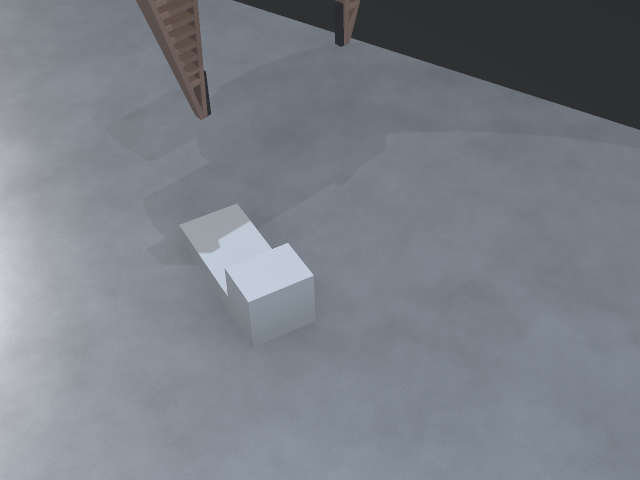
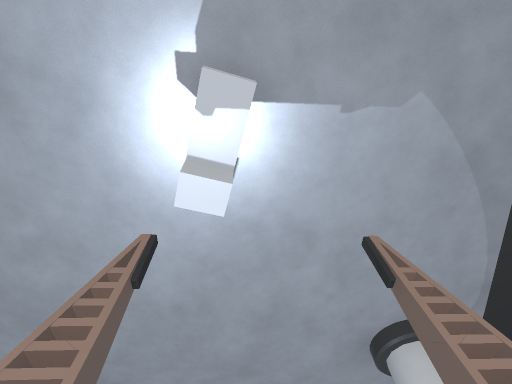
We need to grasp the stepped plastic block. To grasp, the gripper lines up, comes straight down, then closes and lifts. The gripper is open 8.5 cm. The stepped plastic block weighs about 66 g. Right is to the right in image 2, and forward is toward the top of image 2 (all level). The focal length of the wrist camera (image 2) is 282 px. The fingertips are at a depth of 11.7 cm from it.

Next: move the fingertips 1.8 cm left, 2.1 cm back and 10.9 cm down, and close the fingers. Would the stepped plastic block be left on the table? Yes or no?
No

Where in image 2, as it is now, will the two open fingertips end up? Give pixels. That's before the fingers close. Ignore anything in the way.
[174, 174] and [282, 177]

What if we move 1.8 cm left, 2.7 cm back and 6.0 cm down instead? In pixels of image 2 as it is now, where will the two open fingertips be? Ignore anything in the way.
[159, 215] and [292, 217]

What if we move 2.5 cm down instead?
[171, 207] and [343, 209]
